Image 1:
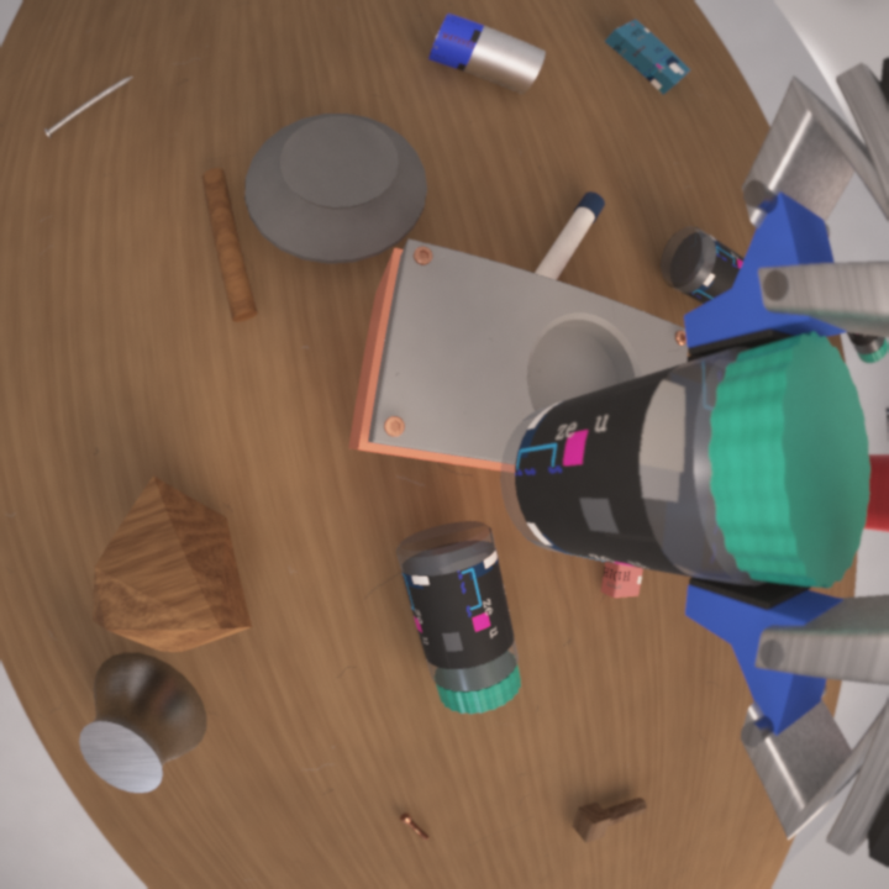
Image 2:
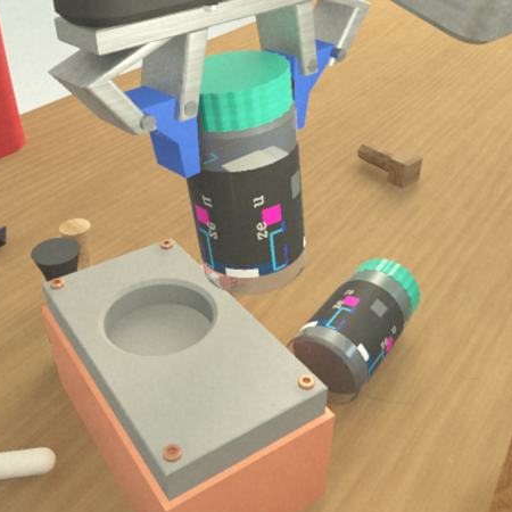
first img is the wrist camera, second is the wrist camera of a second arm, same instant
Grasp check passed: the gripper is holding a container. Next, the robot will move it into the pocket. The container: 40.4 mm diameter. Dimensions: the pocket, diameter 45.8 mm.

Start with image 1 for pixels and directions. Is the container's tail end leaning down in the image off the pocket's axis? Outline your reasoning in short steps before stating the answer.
Leading end at x=561, y=478
50 mm back along its center line: x=705, y=469
If it were straight, that would be at x=694, y=493
The difference has a component of 22.0 px up in the image
At about 5.32 px/mm, that's 22.0 / 5.32 = 4.1 mm
Its tail end leans asin(4.1 / 50) = 5° that way, so its leading end points down in the image
So: No
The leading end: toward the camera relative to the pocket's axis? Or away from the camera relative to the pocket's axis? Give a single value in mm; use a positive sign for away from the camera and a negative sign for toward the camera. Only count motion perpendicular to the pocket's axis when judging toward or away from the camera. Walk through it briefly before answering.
Image 1: leading end at x=561, y=478, pocket at x=590, y=381
Image 2: leading end at x=255, y=265, pocket at x=158, y=314
Let g be the gap along the axis, d the offset away from image 1's camera, and s the offset downward in image 1
s ≈ 28.9 mm
In image 1 it looks -13.2 mm out along the axis: 0.57 g + 0.81 d - 0.13 s = -13.2
In image 2 it looks 40.0 mm across the axis (right is positive): -0.59 d + 0.8 s = 40.0
Solving: g = 24.1 mm, d = -28.6 mm
So: -28.6
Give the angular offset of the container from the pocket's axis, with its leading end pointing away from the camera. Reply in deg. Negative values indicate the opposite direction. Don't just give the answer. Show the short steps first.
If it were straight, the container would be seen about 31° from end-on
It's seen about 34° from end-on
Its tail end leans 34 - 31 = 3° away from the camera, so its leading end points toward the camera
So: -3
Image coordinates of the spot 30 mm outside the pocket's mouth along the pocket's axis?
x=645, y=369
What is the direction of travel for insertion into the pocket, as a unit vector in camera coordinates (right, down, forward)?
[-0.27, 0.00, 0.96]
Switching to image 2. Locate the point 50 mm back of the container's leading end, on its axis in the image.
x=239, y=150
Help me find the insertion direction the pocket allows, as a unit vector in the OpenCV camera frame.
[0.02, 0.80, 0.60]
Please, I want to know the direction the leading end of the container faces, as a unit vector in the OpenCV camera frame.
[0.13, 0.79, 0.60]
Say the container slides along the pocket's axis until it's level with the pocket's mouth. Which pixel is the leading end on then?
x=254, y=310
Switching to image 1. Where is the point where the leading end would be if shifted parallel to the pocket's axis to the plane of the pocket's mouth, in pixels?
x=525, y=473
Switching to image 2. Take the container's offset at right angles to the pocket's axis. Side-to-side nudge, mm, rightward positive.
-40.3 mm
